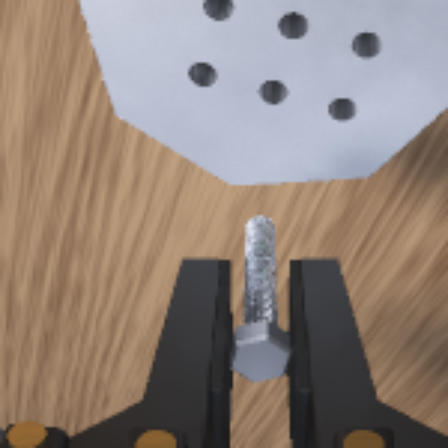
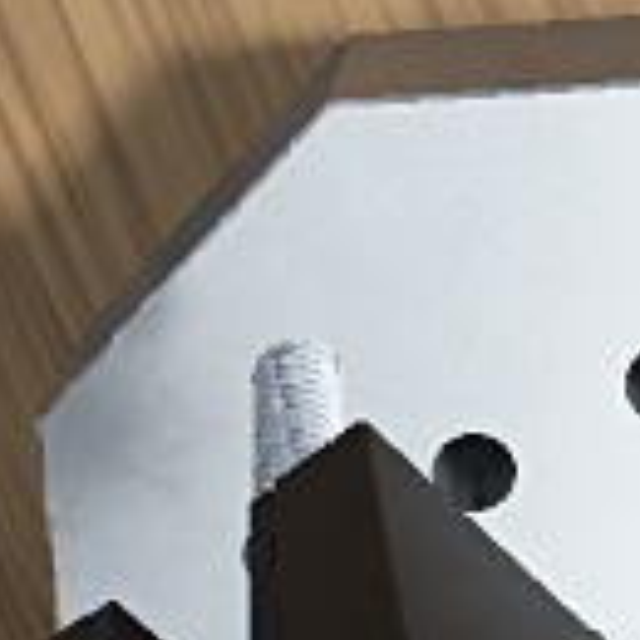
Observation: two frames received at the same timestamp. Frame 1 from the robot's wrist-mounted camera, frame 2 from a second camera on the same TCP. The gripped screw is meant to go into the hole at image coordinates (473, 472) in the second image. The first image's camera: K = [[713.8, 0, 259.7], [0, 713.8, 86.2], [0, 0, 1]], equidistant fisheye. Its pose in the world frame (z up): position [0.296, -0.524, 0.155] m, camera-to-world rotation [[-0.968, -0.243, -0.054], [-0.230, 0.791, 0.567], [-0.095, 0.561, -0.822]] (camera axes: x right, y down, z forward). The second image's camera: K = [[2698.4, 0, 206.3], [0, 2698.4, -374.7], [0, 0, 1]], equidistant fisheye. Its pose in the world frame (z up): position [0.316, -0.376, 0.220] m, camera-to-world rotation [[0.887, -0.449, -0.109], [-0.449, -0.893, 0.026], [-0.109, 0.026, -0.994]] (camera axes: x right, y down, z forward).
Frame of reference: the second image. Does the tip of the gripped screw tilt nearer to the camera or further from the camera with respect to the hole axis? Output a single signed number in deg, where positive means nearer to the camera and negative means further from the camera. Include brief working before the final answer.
Tip at [296, 374]
10 mm back along its center line: [300, 460]
If it were straight, that would be at [284, 422]
The difference has a component of 37.5 px further from the camera
At about 15.16 px/mm, that's 37.5 / 15.16 = 2.5 mm
Its back end leans asin(2.5 / 10) = 14° that way, so its tip points nearer to the camera
=> 14
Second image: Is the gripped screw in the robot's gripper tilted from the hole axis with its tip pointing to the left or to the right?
Left
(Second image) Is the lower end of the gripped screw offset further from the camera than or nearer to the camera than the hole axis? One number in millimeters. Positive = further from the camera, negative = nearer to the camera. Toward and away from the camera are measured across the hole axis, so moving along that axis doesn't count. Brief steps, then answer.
The second image: tip at [296, 374], hole at [473, 472]
The first image: tip at [260, 227], hole at [273, 92]
Let g be the gap along the axis, d the offset away from the second image's camera, and s the offset to the right in the second image
s ≈ -13.1 mm
In the second image it looks -6.0 mm out along the axis: 0.33 g + 0.94 d + 0.09 s = -6.0
In the first image it looks 28.2 mm out along the axis: 0.57 g - 0.62 d - 0.54 s = 28.2
Solving: g = 22.8 mm, d = -13.1 mm
=> -13.1
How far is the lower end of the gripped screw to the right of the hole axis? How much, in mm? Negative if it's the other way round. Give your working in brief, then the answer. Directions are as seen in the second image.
Tip at [296, 374], hole at [473, 472]
Gap along the axis ≈ 22.8 mm
Pushed straight in, it lands at [320, 282]
Its miss has a component of 177.7 px to the left
Scale that way ≈ 13.6 px/mm
Offset = 177.7 / 13.6 = 13.1 mm
=> -13.1
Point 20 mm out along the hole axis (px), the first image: [265, 150]
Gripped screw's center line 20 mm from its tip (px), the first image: [260, 281]
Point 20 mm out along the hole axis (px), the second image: [469, 570]
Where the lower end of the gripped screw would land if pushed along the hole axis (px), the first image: [269, 157]
